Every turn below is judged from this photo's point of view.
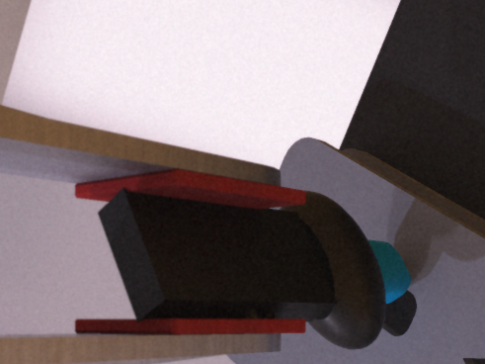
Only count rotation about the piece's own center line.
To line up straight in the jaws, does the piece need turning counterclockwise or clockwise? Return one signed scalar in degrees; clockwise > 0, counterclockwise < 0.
28.8
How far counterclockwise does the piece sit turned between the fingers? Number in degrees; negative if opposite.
28.8
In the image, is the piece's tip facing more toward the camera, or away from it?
Away
